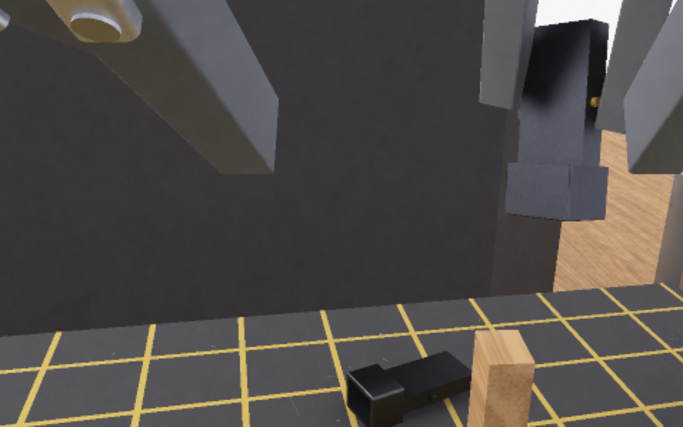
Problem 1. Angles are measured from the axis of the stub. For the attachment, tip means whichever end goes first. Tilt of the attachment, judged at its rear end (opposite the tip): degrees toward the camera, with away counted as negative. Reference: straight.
-14°

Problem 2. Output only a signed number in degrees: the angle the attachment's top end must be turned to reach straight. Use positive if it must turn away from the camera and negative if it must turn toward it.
-14

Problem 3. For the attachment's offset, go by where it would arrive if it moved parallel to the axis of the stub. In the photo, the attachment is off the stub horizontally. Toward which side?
The right side

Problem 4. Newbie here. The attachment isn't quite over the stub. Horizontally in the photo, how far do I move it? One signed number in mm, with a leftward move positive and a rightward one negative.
+9.4 mm

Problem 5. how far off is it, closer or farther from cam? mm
farther, 18.2 mm

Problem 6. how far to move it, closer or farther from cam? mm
closer, 18.2 mm

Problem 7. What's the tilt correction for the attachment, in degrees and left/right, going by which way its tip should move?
3° left
